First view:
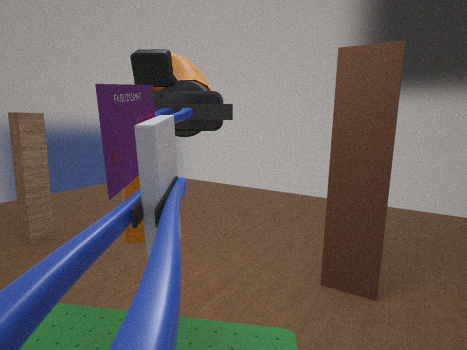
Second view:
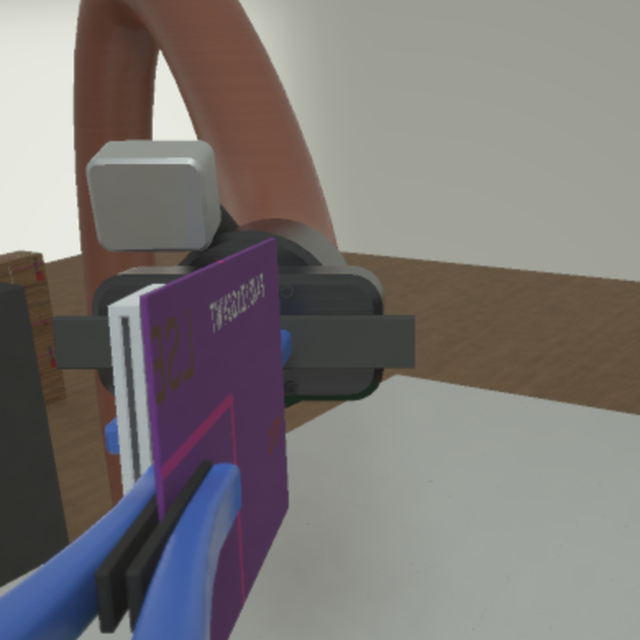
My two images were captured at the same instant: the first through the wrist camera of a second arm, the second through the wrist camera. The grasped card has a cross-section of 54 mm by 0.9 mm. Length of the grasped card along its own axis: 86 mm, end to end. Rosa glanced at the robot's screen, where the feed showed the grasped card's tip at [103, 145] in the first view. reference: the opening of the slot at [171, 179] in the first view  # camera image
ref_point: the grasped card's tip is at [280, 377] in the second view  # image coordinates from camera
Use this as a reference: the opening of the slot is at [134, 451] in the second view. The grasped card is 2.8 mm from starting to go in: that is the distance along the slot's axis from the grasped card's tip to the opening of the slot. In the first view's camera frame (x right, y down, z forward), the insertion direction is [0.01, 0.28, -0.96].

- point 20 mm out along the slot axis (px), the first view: [178, 168]
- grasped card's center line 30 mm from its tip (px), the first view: [127, 134]
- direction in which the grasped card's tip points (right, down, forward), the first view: [-0.03, 0.28, -0.96]
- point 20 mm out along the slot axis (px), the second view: [106, 481]
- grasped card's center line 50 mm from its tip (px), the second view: [227, 446]
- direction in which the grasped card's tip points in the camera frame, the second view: [0.05, -0.28, 0.96]
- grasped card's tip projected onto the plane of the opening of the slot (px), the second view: [282, 374]
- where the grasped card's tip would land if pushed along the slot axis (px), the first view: [100, 146]

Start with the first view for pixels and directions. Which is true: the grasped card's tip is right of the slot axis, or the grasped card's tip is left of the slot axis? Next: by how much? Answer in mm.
left, 30.9 mm

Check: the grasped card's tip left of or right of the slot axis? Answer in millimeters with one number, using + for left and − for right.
30.9

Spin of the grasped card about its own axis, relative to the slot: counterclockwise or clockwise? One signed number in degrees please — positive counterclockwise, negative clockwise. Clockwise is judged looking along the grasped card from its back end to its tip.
1

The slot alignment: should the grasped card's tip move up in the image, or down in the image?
down

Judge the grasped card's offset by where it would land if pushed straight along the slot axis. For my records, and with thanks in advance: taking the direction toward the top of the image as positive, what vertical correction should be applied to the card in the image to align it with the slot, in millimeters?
-15.8 mm

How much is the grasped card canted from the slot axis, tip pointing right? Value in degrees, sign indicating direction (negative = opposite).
-2

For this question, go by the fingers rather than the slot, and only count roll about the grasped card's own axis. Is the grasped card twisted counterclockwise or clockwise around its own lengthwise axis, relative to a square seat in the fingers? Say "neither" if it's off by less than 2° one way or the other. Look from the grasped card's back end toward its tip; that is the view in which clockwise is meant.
neither
